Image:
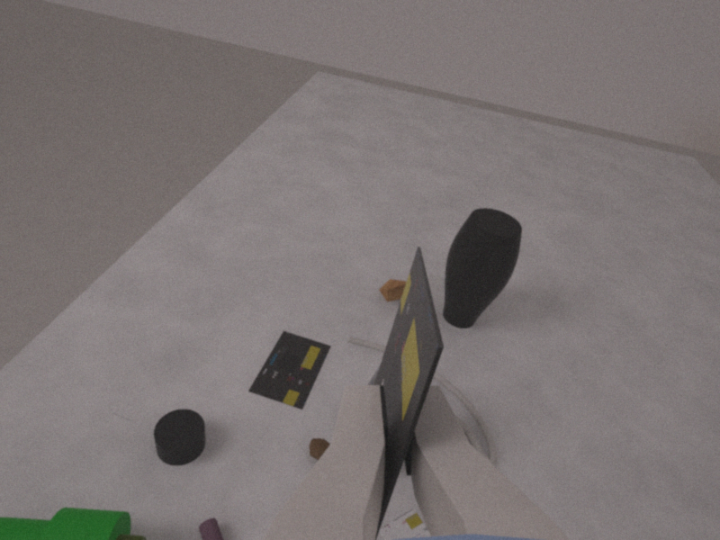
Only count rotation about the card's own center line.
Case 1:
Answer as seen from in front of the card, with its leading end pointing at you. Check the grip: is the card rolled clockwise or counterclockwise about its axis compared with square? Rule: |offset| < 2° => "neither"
Counterclockwise
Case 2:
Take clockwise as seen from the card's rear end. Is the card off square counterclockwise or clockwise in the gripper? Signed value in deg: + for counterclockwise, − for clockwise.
-15
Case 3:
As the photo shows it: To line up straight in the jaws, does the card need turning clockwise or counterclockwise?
Counterclockwise
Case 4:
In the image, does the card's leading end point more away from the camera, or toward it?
Away
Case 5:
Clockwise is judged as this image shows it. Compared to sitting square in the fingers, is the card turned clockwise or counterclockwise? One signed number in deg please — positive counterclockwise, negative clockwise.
-15
